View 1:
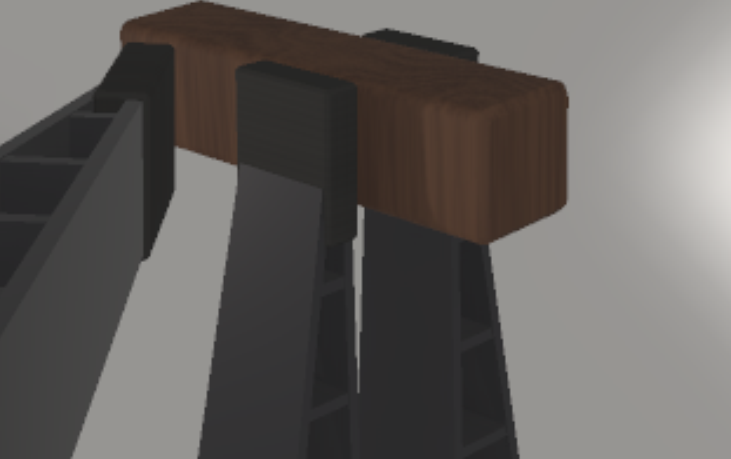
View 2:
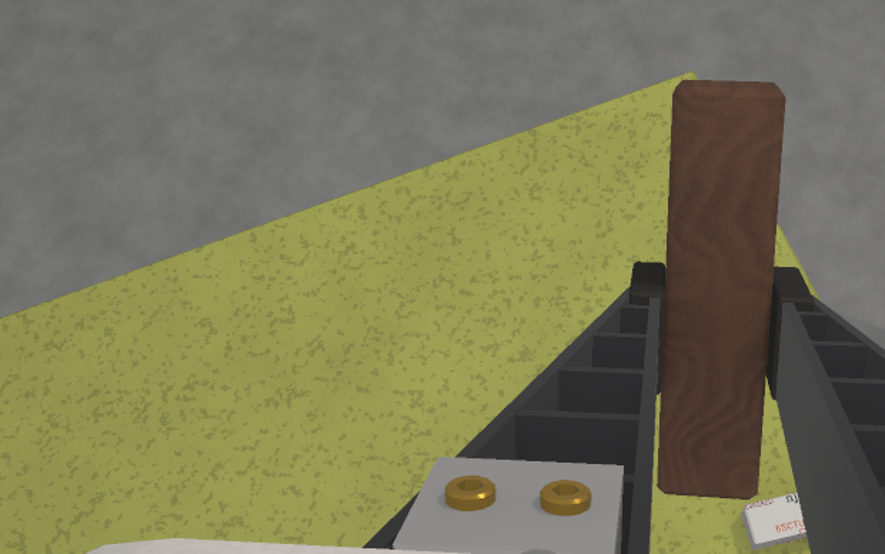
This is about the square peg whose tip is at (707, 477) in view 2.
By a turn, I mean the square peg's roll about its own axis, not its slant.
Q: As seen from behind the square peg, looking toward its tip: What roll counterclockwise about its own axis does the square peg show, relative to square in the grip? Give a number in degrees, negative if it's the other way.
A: -2.3
